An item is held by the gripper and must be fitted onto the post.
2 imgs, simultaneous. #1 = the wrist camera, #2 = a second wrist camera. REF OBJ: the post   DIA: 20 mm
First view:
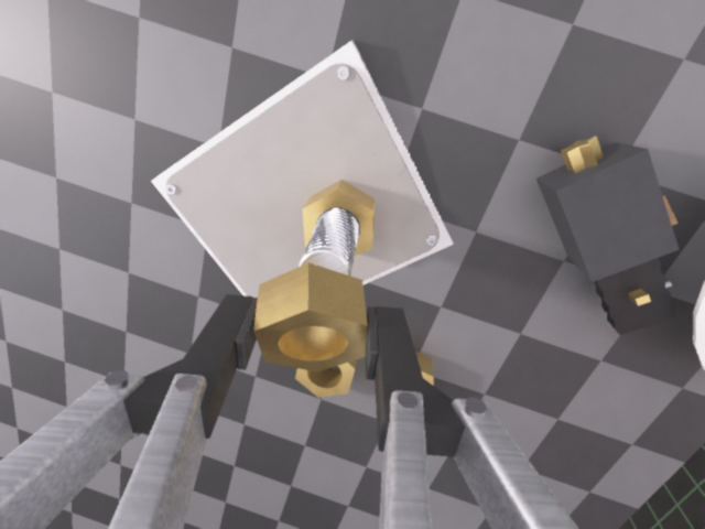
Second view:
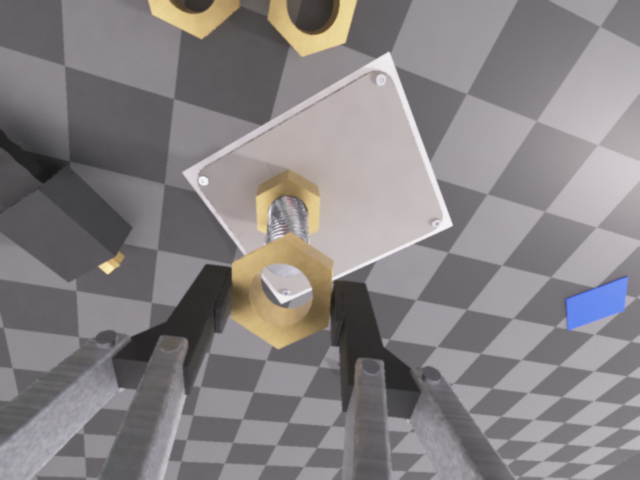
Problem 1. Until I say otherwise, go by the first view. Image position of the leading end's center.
(313, 299)
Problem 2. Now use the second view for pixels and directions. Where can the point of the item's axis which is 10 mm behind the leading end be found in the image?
(284, 289)
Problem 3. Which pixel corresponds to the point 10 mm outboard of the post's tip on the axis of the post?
(286, 272)
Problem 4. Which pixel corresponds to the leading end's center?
(288, 281)
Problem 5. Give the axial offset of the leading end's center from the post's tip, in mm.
16 mm
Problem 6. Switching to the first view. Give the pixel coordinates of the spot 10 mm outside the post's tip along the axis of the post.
(319, 288)
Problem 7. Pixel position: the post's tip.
(323, 274)
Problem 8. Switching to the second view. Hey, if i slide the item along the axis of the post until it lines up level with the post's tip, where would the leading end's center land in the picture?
(289, 258)
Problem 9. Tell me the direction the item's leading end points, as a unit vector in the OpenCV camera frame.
[0.09, -0.16, 0.98]
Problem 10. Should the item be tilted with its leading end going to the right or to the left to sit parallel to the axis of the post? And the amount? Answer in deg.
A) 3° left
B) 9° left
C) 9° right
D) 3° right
B
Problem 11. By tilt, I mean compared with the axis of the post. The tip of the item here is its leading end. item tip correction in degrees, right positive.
-9
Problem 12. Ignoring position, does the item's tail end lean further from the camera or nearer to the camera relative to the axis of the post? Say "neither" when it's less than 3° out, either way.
Nearer
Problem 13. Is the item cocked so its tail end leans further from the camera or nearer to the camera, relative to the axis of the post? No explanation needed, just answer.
Nearer
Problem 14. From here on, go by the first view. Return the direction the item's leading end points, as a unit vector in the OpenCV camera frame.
[-0.05, -0.77, 0.64]
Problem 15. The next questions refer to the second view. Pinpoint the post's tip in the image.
(286, 258)
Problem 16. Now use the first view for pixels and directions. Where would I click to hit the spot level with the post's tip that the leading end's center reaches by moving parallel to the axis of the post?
(321, 274)
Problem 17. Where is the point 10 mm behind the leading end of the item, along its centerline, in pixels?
(313, 325)
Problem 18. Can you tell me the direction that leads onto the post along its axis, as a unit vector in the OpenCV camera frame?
[0.10, -0.49, 0.87]
